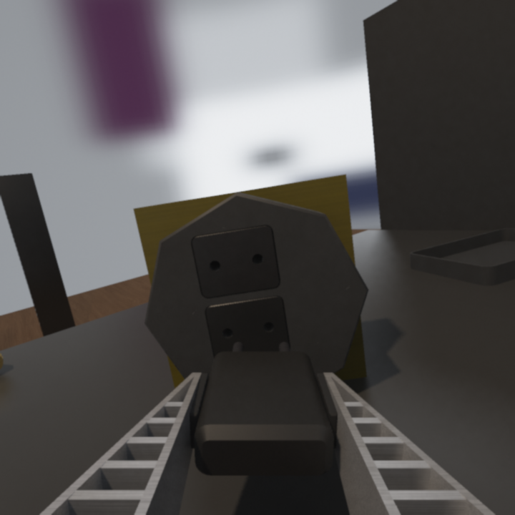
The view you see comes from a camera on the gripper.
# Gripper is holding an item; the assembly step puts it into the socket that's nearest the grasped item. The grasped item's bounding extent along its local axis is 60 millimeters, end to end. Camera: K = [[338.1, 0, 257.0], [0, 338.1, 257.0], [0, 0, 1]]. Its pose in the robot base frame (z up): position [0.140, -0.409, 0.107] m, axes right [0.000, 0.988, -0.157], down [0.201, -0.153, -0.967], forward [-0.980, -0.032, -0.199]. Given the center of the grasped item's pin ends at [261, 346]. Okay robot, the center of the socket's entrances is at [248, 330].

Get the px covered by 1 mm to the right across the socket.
2.2
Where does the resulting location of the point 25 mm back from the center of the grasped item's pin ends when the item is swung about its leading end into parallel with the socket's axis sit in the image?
[262, 379]
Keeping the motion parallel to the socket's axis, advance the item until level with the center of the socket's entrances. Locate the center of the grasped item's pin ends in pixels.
[261, 332]
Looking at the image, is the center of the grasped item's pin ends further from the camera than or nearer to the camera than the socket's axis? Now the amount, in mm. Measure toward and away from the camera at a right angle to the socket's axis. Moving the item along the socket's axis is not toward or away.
further, 1.1 mm
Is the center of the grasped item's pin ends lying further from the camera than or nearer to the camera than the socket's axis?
further
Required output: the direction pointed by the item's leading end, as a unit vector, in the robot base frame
[-1.00, 0.00, 0.00]
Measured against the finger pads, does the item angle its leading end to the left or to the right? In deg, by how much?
0 degrees
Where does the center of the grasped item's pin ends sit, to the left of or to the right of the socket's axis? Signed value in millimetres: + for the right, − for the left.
5.9
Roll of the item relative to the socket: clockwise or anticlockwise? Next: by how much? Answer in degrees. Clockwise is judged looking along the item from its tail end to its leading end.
clockwise, 9 degrees
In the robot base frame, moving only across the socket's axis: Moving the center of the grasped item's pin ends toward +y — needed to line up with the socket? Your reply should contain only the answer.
no
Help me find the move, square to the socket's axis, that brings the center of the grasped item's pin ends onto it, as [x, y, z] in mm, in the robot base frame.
[0.0, -5.6, 2.1]
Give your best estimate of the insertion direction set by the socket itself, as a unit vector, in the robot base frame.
[-1.00, 0.00, 0.00]
